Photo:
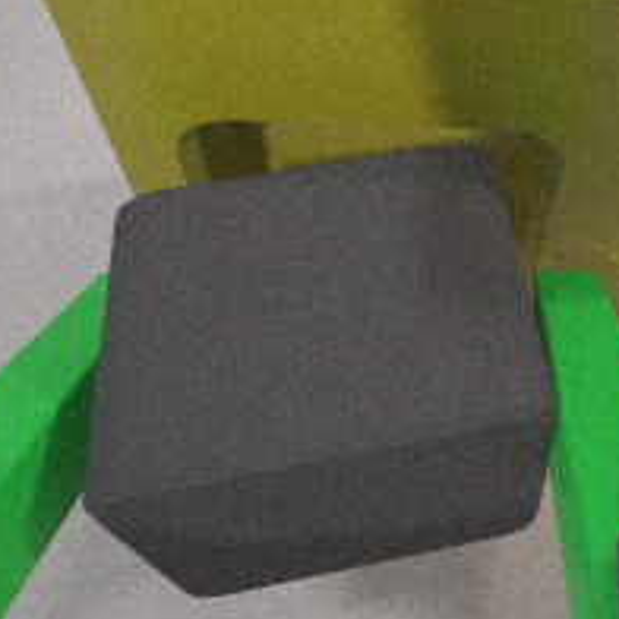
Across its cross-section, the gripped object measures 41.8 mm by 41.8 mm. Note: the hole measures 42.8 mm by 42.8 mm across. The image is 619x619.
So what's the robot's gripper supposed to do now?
Tilt the gripped object's rear end 10° left and 3° farther from the camera, pivoting on its leading end. Twist it 3° clockwise, as seen from its rear end. Move the gripped object 5.6 mm right and 4.1 mm farther from the camera. Then push it straight in.
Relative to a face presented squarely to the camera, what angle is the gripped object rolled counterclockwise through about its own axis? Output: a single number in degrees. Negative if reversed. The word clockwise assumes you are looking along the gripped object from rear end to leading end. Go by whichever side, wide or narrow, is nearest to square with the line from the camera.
5
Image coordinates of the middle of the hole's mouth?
[375, 225]
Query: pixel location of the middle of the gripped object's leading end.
[328, 258]
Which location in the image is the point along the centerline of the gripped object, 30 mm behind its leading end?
[350, 521]
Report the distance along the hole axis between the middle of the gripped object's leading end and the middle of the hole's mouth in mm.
7.3 mm
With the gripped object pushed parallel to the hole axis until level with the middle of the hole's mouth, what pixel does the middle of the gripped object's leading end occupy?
[334, 207]
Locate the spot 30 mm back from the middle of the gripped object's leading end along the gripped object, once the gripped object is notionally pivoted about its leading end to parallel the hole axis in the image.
[297, 529]
